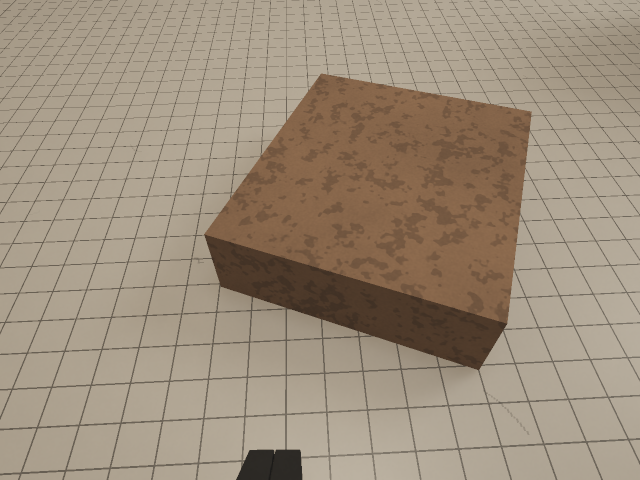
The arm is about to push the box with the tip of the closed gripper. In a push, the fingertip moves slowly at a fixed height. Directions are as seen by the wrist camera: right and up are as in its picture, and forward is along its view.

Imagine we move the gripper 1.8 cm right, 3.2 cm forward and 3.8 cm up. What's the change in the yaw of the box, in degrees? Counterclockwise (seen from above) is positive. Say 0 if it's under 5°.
0

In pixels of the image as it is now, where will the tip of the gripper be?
[354, 269]

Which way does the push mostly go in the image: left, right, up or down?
up

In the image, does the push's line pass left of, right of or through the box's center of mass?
Through it
